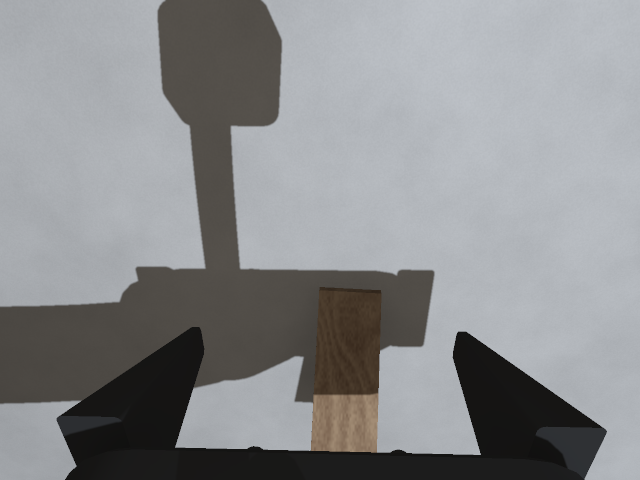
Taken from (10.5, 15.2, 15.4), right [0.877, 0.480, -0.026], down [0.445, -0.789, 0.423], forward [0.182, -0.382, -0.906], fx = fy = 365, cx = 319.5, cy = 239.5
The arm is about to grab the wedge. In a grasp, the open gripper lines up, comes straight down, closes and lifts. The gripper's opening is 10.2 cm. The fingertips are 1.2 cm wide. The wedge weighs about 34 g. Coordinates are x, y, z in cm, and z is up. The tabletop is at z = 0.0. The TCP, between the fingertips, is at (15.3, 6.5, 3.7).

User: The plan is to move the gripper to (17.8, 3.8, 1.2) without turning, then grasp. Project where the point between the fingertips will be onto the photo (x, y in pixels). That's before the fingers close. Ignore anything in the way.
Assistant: (345, 363)

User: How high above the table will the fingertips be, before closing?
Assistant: 1.2 cm

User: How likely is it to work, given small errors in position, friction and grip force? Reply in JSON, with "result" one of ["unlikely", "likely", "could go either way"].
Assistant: {"result": "likely"}

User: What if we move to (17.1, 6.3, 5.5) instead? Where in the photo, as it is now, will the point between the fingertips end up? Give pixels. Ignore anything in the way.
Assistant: (367, 397)
